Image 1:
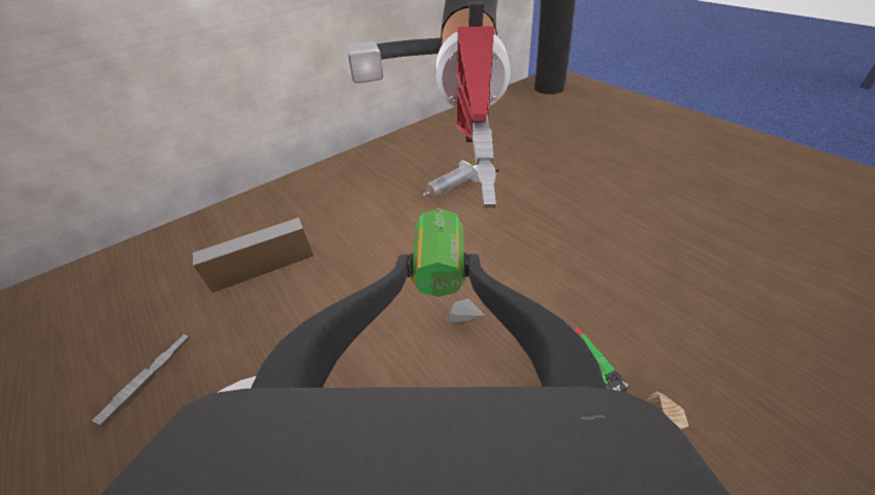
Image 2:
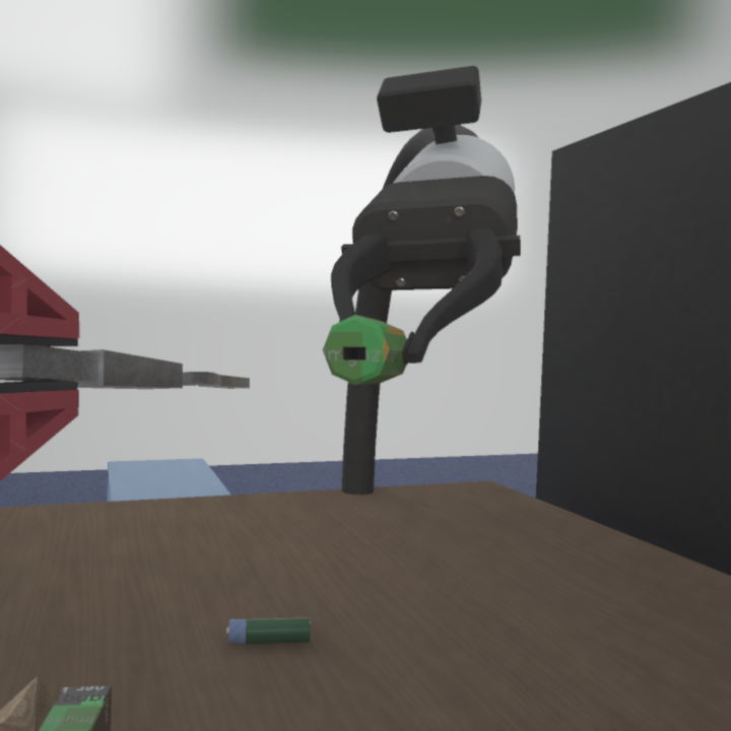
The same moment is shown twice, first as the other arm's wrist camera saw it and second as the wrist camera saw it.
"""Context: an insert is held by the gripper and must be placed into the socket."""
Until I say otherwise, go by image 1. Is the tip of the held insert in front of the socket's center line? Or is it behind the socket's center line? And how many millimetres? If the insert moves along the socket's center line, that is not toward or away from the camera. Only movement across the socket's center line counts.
behind, 11.4 mm

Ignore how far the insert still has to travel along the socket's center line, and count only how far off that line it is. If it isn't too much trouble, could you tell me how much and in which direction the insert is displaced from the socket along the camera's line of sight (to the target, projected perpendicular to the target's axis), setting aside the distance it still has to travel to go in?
11.4 mm away from the camera

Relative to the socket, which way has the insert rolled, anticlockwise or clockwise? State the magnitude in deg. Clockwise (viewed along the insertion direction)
anticlockwise, 2 degrees

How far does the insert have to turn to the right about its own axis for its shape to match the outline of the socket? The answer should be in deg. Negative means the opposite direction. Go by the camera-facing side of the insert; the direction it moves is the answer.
-2

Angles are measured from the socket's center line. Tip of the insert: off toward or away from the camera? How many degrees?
Away, 4°

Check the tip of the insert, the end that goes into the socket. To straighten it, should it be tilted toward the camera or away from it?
Toward the camera

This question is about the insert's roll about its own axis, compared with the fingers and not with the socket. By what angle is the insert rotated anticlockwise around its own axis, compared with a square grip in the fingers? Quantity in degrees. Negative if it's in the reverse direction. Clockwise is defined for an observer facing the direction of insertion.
+2
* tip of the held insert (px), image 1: (489, 206)
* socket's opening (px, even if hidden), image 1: (438, 226)
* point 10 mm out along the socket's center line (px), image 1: (439, 213)
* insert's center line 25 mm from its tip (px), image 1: (486, 177)
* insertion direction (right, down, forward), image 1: [0.00, 0.71, -0.70]
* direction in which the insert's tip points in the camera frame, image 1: [0.00, 0.76, -0.65]
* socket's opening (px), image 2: (354, 353)
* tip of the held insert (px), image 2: (240, 383)
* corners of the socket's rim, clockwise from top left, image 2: (343, 347), (365, 347), (365, 359), (343, 359)
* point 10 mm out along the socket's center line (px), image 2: (344, 352)
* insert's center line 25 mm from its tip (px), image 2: (197, 379)
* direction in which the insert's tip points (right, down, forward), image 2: [0.28, 0.08, 0.96]
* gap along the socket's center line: 26.7 mm
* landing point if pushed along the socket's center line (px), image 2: (276, 381)
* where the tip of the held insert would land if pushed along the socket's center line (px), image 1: (493, 239)
